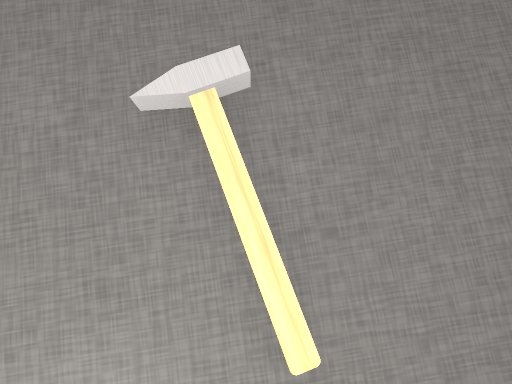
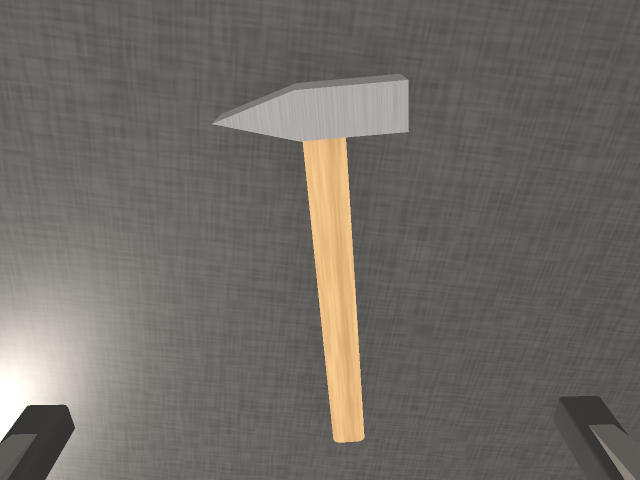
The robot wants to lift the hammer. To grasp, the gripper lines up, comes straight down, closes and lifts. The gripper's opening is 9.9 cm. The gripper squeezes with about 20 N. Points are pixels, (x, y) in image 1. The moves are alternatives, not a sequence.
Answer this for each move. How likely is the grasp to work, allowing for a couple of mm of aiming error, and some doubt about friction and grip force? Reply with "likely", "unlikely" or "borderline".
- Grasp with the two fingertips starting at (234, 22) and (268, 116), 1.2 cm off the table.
unlikely
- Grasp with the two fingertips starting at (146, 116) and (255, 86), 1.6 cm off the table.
likely
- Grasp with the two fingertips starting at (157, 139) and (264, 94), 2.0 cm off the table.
borderline
